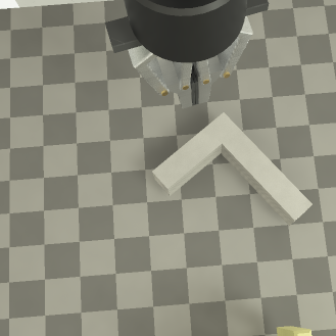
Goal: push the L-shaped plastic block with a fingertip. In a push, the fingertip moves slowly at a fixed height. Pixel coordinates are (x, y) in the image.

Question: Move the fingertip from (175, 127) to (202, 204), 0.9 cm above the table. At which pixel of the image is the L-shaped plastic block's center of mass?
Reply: (232, 166)

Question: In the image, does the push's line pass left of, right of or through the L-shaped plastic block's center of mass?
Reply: Left of it

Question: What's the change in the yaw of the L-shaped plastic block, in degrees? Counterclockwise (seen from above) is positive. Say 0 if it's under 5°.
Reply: 39
